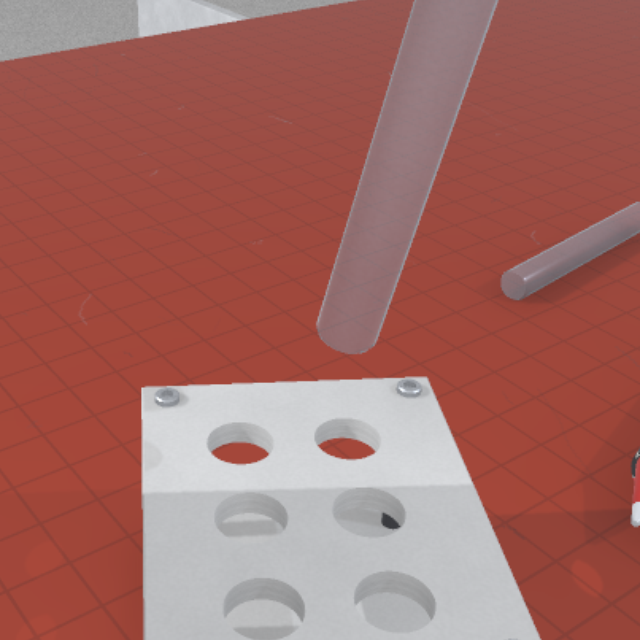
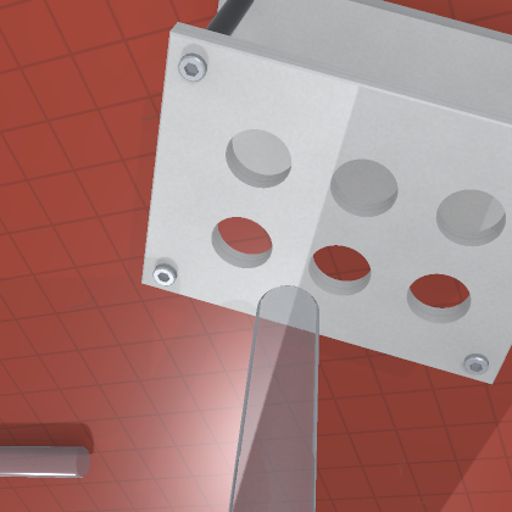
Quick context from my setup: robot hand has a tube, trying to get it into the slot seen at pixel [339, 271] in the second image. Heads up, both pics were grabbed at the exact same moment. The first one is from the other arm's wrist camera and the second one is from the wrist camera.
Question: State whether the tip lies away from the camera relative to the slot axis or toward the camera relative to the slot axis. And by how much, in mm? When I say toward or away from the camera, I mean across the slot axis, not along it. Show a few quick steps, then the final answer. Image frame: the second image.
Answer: The second image: tip at (288, 309), slot at (339, 271)
The first image: tip at (345, 335), slot at (251, 517)
Let g be the gap along the axis, d the offset away from the second image's camera, and s the offset to the right in the second image
s ≈ -7.4 mm
In the second image it looks 8.6 mm out along the axis: 0.63 g + 0.78 d + 0.03 s = 8.6
In the first image it looks 15.3 mm across the axis (right is positive): -0.99 d + 0.11 s = 15.3
Solving: g = 34.2 mm, d = -16.3 mm
Final answer: toward, 16.3 mm
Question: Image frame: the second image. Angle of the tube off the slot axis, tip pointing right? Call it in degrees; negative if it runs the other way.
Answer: -8
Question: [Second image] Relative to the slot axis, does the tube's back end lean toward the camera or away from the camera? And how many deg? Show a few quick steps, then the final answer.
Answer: Tip at (288, 309)
30 mm back along its center line: (278, 428)
If it were straight, that would be at (244, 444)
The difference has a component of 22.1 px toward the camera
At about 4.64 px/mm, that's 22.1 / 4.64 = 4.8 mm
Its back end leans asin(4.8 / 30) = 9° that way, so its tip points away from the camera
Final answer: toward, 9°
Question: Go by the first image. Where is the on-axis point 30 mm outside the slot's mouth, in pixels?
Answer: (255, 382)
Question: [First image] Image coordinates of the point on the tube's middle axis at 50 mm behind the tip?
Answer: (433, 66)
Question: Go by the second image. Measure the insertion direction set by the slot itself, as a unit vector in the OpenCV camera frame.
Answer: [0.20, -0.56, 0.81]
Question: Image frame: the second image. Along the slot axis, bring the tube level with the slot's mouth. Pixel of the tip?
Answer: (322, 201)
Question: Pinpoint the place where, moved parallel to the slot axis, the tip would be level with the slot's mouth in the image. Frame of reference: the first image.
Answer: (332, 487)
